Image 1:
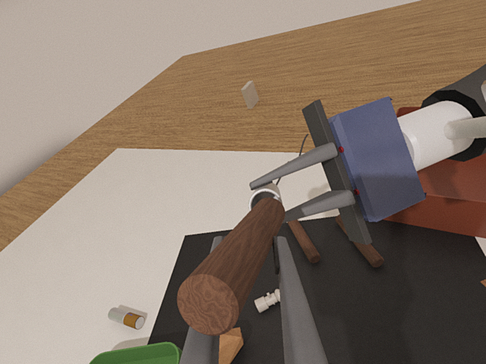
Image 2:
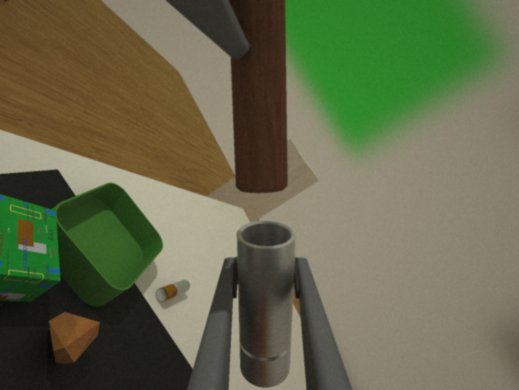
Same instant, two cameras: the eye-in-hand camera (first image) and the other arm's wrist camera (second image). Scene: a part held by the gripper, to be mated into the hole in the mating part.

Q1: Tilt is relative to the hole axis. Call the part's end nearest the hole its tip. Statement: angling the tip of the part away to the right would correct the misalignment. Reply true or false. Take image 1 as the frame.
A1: false

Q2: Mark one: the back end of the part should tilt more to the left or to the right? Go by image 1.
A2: right

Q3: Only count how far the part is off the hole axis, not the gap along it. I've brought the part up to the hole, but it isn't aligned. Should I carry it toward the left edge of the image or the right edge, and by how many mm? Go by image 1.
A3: The left edge, 3.4 mm

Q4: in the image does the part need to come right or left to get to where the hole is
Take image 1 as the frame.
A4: left

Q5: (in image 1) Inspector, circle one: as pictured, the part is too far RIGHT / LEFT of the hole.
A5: Right

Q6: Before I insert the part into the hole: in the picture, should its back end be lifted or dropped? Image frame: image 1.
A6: Lifted

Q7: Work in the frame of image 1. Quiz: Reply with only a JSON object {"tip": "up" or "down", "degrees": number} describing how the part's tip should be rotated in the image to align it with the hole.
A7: {"tip": "down", "degrees": 5}

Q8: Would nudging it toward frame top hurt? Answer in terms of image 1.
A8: No
